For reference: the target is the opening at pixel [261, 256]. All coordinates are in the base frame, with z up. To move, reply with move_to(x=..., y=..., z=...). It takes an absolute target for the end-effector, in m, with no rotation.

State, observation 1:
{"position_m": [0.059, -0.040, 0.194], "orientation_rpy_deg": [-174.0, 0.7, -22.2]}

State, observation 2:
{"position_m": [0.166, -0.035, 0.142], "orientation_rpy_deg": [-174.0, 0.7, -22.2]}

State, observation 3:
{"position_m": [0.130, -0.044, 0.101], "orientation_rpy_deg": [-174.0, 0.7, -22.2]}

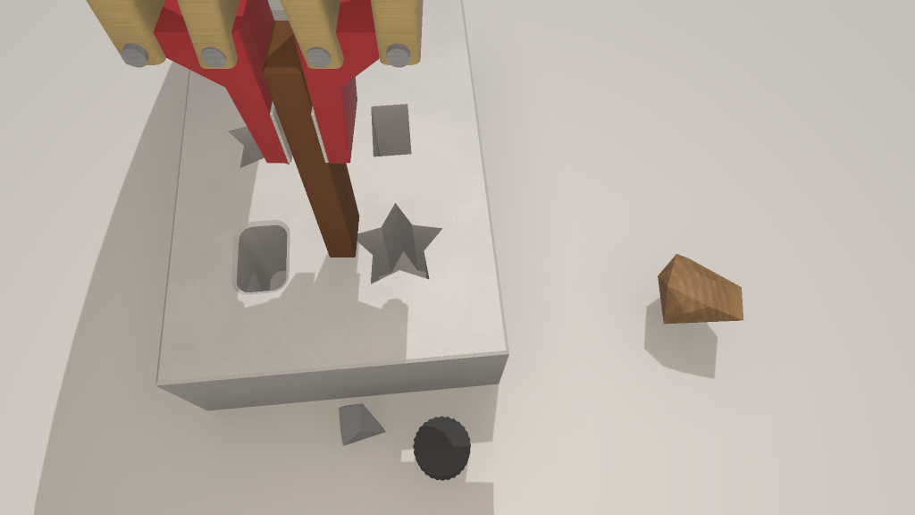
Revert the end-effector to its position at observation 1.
move_to(x=0.059, y=-0.040, z=0.194)
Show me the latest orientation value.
[-174.0, 0.7, -22.2]
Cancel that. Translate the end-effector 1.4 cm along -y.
move_to(x=0.130, y=-0.058, z=0.101)
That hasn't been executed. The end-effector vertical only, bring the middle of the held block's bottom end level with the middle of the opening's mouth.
move_to(x=0.130, y=-0.044, z=0.094)
